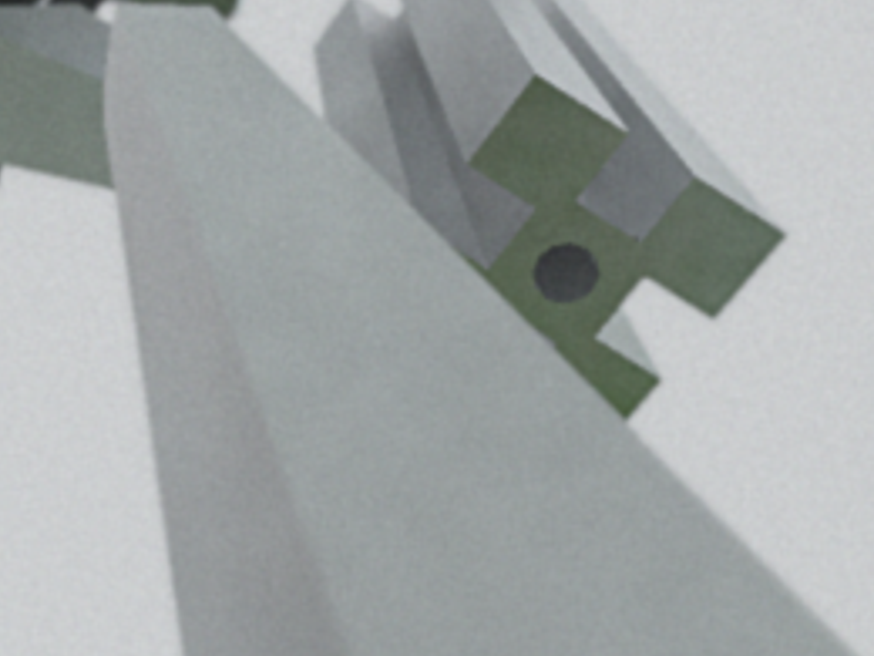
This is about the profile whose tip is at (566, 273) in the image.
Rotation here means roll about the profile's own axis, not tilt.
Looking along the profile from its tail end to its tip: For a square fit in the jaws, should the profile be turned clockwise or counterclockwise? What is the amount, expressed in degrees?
clockwise, 19°
